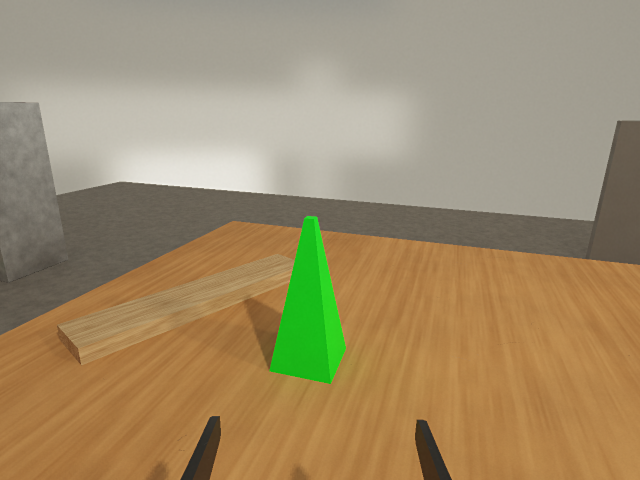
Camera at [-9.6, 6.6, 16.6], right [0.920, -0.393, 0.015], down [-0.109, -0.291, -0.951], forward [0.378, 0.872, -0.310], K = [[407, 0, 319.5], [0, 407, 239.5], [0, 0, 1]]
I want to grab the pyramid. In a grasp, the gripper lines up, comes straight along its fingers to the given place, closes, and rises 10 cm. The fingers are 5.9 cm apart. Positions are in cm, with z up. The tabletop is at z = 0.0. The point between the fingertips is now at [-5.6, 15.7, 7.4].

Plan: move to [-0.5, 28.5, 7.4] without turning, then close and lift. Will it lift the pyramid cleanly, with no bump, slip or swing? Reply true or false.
true
